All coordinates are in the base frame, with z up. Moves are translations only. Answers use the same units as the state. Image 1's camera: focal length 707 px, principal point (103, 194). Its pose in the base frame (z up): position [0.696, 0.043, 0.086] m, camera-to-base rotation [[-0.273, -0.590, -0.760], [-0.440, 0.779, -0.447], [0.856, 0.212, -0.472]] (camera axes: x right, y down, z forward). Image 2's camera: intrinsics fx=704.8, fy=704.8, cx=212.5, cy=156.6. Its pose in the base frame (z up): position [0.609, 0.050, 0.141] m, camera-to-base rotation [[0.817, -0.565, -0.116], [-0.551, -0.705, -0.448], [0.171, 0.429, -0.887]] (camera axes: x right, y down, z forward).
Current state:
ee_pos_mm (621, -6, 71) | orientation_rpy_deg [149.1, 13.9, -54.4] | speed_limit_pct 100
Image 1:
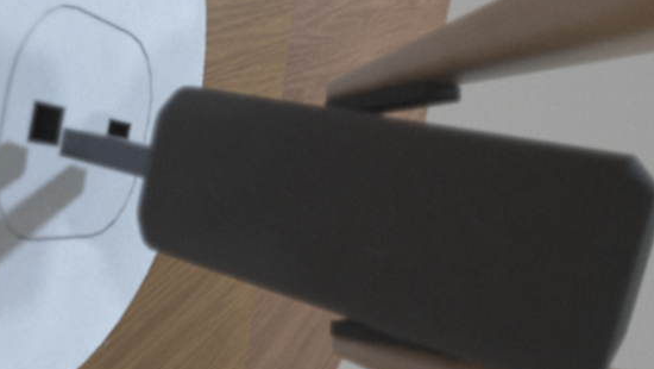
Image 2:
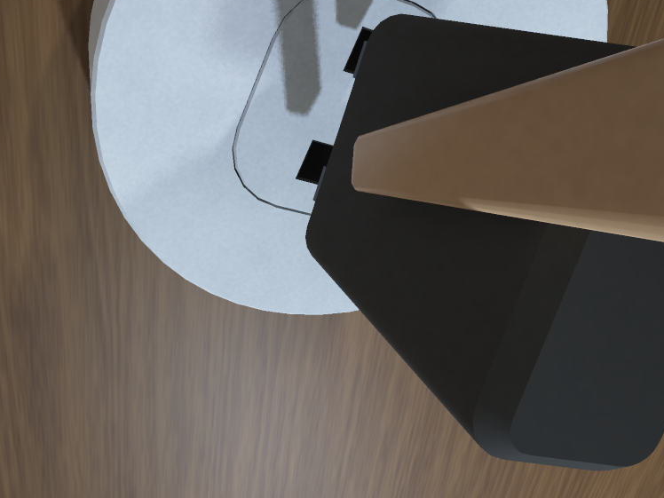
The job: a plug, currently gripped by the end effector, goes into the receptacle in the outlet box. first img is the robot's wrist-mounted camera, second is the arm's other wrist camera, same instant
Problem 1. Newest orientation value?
[149.1, 13.9, -54.4]
